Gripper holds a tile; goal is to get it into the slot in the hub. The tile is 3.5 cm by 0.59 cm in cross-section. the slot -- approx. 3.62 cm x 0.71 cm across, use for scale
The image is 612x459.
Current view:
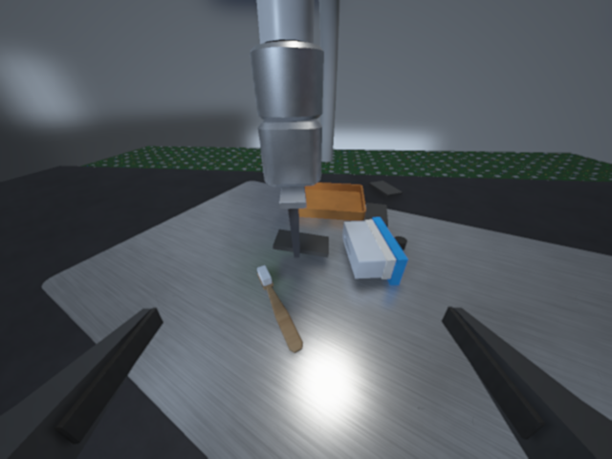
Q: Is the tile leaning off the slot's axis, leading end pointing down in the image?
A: yes
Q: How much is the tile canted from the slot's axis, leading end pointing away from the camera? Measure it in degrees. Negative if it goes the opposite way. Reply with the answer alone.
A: -1.7
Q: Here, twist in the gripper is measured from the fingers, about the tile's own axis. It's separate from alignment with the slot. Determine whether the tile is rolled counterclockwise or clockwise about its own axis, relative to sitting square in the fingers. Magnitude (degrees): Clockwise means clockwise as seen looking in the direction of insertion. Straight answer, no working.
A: clockwise, 0.5°
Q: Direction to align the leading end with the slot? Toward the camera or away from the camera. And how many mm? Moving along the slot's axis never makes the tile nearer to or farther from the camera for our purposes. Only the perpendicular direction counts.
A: Can't tell exactly from this view: somewhere between 8.0 mm toward and 16.0 mm away. A closer look or another angle would help.
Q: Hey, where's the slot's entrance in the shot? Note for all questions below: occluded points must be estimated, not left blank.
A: (347, 244)
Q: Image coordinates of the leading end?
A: (328, 246)
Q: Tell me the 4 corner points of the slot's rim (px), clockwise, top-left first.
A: (344, 233), (350, 251), (350, 256), (344, 238)
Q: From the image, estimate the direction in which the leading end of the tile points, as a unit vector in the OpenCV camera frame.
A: [0.99, 0.15, -0.02]
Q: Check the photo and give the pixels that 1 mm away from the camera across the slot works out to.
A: 0.2
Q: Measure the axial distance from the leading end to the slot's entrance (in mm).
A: 23.2 mm
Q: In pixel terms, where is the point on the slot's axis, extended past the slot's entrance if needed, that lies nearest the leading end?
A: (328, 245)
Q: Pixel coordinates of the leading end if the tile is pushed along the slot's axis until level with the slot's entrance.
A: (346, 245)
